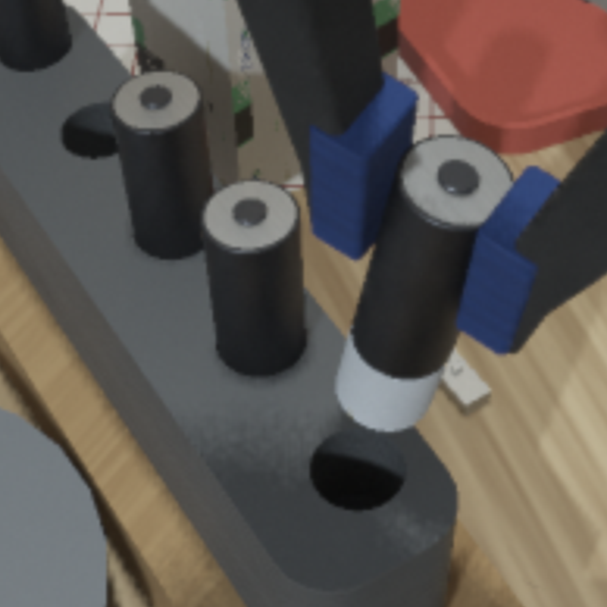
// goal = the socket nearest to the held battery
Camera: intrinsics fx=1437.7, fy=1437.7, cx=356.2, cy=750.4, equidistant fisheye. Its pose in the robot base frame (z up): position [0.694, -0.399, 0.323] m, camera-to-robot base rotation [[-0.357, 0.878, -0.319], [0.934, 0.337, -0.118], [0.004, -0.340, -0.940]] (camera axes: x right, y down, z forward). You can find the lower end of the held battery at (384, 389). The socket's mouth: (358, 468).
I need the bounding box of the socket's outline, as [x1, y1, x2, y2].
[309, 428, 406, 510]

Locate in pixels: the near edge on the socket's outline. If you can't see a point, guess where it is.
(356, 511)

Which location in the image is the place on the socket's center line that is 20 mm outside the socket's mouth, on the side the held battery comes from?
(358, 412)

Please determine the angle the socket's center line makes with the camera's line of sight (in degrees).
31 deg

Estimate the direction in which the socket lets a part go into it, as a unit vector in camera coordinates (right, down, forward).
[0.00, 0.34, 0.94]

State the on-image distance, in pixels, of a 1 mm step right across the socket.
5.2

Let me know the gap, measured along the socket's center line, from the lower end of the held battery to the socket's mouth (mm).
15.0 mm

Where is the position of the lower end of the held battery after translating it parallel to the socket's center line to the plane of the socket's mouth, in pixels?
(382, 432)

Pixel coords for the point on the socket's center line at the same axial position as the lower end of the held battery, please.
(358, 427)

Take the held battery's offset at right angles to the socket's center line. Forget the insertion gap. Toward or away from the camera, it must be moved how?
Toward the camera

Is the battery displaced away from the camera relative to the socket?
Yes

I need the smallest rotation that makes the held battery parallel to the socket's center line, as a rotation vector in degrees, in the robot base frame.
[10, -2, 0]

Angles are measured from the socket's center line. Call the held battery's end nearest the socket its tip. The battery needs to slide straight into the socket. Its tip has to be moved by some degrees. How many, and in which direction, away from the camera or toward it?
5 degrees, toward the camera.

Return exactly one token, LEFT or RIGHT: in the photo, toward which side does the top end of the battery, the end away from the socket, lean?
RIGHT

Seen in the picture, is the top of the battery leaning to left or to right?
right

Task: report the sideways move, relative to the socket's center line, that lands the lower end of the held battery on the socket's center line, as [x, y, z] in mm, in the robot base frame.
[9.7, -1.4, 0.0]
